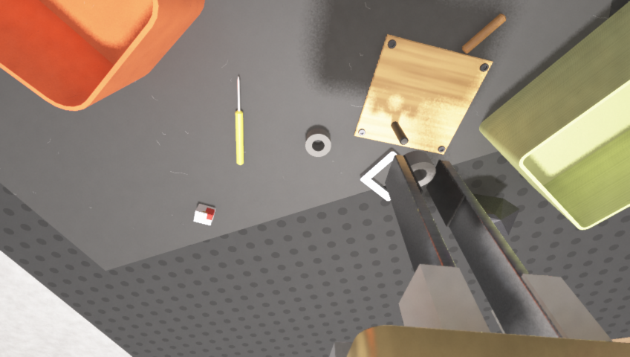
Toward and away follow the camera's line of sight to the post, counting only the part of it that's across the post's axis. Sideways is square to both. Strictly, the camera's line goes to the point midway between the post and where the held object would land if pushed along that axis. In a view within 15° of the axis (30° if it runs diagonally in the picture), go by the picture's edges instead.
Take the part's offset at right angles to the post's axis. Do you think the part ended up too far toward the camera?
Yes
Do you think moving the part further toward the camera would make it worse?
Yes
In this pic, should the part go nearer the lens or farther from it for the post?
Farther
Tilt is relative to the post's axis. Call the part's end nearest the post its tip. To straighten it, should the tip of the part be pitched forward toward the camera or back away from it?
The tip should be pitched back away from the camera.
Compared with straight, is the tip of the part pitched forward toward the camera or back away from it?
The tip is pitched forward toward the camera.
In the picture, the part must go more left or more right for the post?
More right
